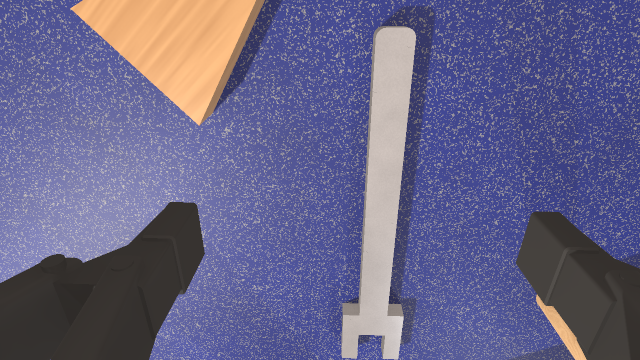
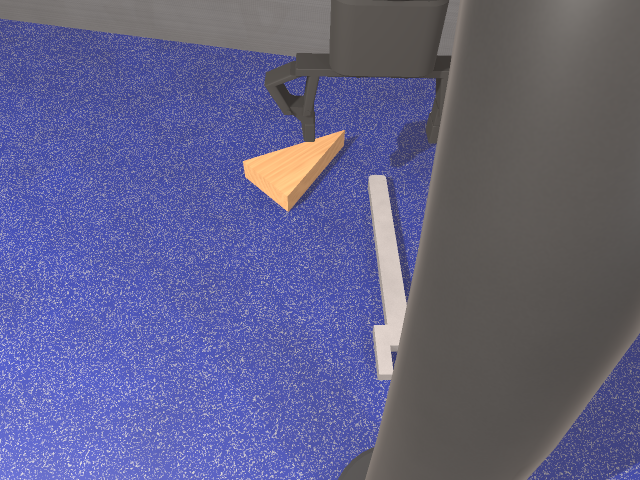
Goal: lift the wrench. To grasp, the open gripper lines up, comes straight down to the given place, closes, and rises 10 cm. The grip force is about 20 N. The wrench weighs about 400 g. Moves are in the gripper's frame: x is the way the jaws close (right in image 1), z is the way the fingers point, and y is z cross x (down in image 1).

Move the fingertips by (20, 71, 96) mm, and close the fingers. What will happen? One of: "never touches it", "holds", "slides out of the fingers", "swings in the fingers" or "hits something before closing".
holds

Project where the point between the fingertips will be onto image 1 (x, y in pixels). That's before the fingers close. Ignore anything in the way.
(374, 241)

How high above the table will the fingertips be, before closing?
7 mm

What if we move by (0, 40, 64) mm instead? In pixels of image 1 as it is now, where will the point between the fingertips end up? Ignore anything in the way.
(346, 226)

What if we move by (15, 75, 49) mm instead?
(375, 302)

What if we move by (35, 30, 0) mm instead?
(460, 313)

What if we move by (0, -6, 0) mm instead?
(361, 218)

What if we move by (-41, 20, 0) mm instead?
(230, 282)

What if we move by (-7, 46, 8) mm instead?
(331, 324)

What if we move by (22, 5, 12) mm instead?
(423, 227)

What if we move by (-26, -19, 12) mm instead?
(276, 157)
